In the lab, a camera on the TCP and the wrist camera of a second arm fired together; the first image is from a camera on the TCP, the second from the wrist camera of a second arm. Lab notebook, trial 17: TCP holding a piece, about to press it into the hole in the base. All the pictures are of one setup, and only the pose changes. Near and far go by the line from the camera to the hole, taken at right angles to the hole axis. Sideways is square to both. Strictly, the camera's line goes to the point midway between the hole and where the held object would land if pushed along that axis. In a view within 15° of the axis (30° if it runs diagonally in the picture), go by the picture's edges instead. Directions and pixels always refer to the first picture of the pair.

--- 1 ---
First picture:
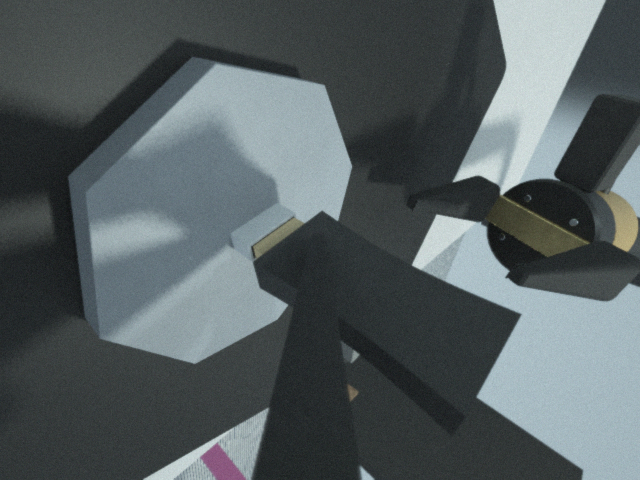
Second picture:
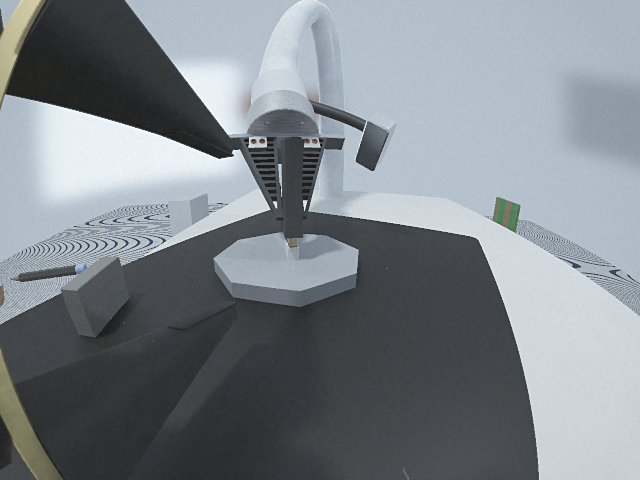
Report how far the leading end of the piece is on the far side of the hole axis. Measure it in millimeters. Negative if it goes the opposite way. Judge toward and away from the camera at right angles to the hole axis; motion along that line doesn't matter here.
0
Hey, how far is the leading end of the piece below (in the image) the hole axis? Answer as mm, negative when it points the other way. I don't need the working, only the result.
0
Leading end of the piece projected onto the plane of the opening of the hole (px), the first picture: (274, 236)
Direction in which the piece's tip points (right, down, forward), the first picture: [-0.74, -0.43, 0.51]

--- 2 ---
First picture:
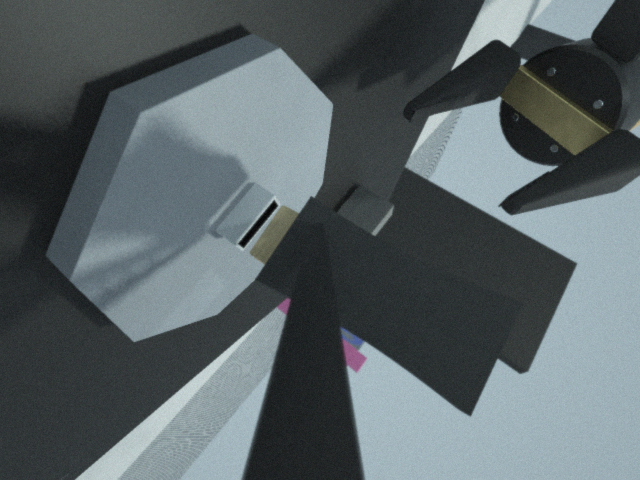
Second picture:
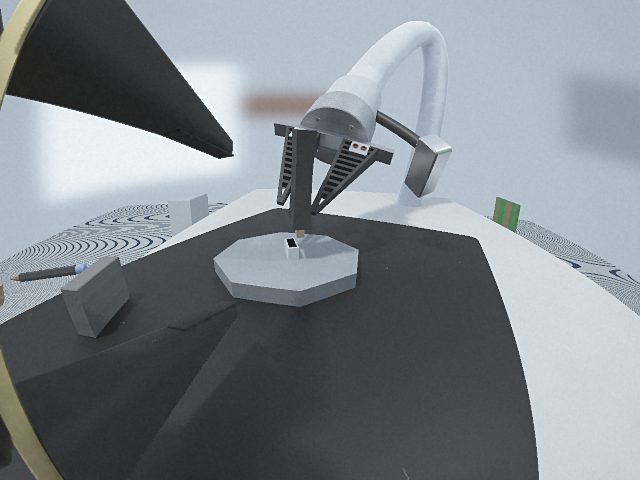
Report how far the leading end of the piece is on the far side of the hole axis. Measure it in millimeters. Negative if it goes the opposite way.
-6
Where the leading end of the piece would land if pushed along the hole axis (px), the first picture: (252, 219)
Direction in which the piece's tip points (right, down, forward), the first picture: [-0.84, -0.46, 0.30]

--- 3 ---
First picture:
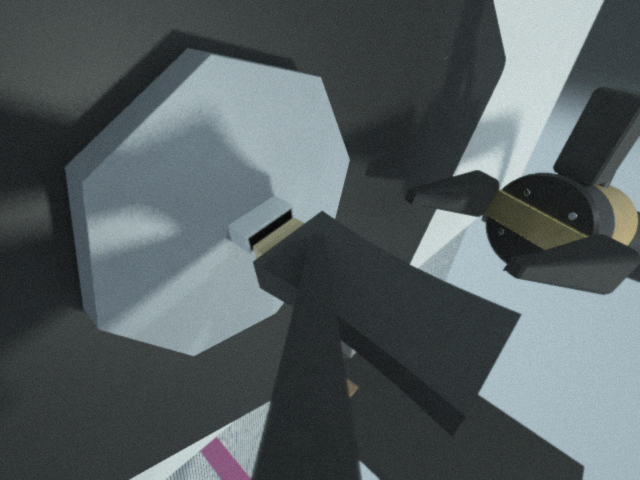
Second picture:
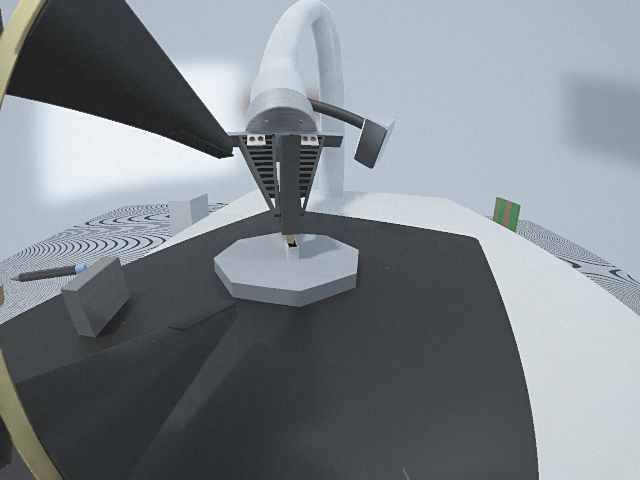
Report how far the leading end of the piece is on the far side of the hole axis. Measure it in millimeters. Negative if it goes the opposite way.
1
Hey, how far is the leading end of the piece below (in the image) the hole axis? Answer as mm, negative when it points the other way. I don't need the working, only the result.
2
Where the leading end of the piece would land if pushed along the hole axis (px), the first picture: (270, 234)
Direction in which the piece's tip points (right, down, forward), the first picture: [-0.74, -0.43, 0.51]
